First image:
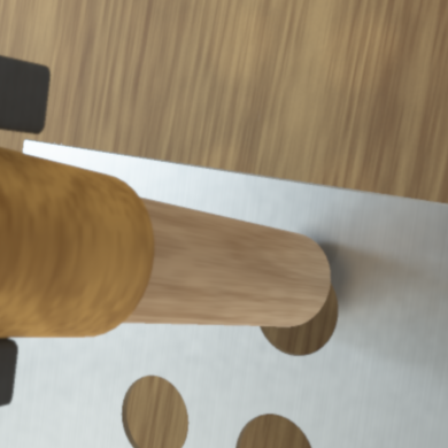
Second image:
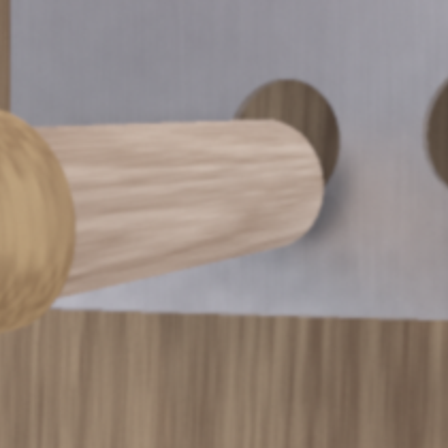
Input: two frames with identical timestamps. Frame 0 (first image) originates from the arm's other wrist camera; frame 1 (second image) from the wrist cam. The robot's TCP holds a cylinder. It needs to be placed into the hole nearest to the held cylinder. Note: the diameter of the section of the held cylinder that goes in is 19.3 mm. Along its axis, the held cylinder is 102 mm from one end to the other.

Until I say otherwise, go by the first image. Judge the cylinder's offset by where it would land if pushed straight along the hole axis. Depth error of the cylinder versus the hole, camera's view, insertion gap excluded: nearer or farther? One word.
nearer

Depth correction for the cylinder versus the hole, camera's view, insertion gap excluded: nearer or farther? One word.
farther

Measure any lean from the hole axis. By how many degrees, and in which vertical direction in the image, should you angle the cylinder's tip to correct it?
6° up

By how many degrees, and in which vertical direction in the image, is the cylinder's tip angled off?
6° down

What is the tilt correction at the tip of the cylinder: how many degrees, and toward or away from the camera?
2° toward the camera
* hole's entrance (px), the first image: [295, 308]
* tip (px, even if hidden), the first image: [291, 279]
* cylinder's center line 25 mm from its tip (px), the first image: [223, 271]
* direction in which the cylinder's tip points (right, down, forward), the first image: [0.48, 0.12, 0.87]
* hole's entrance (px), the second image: [282, 143]
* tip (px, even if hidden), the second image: [270, 183]
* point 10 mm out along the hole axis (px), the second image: [248, 138]
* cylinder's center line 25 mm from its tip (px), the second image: [176, 196]
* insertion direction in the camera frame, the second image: [0.49, 0.00, 0.87]
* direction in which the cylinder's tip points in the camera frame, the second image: [0.48, -0.12, 0.87]
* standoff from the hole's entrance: 3.5 mm
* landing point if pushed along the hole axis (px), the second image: [282, 185]
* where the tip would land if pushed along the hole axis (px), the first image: [300, 278]

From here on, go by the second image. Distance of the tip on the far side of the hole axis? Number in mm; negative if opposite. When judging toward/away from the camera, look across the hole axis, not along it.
-1.0

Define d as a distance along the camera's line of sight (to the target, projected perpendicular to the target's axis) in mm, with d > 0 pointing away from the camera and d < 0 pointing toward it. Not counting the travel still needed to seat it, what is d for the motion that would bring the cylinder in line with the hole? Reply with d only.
1.0

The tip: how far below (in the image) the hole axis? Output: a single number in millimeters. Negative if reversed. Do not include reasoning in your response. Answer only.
6.3

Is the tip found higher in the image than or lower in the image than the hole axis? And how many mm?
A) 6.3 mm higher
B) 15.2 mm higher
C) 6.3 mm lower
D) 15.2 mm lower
C
